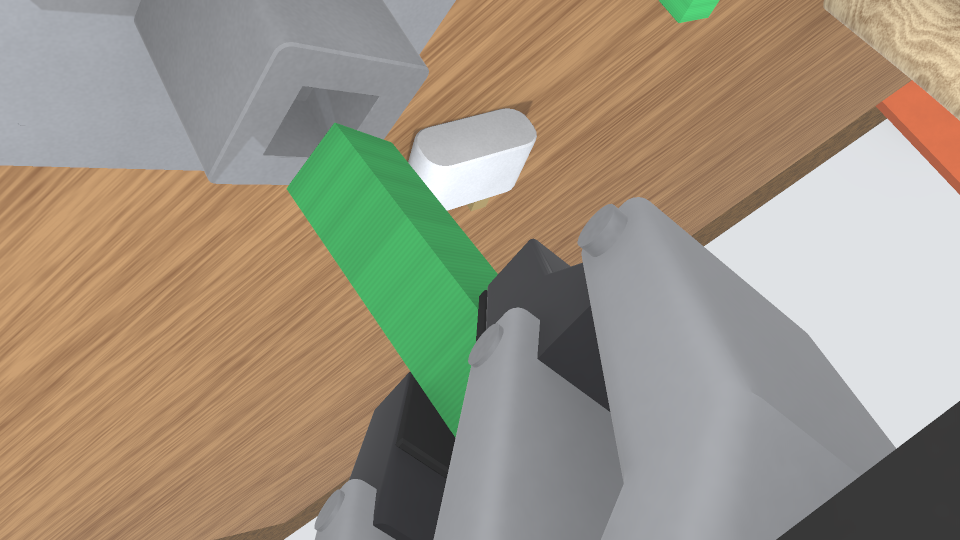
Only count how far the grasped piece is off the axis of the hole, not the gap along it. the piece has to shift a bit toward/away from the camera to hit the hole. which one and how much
away, 0.7 mm

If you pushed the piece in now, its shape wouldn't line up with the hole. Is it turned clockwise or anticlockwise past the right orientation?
It's turned clockwise past it.

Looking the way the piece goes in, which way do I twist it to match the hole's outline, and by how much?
Counterclockwise, 13°

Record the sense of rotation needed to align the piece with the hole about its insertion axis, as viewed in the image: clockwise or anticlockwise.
anticlockwise

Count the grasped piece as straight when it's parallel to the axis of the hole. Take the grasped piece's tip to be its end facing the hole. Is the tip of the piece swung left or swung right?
It's swung left.

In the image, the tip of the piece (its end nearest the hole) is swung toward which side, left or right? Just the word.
left

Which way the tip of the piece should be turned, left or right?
It should be turned to the right.

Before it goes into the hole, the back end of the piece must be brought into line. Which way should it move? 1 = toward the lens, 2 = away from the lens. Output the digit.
2
